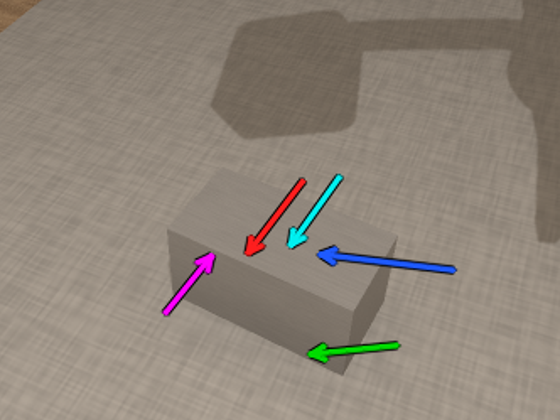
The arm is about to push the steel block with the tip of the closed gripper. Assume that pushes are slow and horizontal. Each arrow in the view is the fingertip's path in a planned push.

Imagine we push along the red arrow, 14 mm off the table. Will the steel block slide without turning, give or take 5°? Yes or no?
No
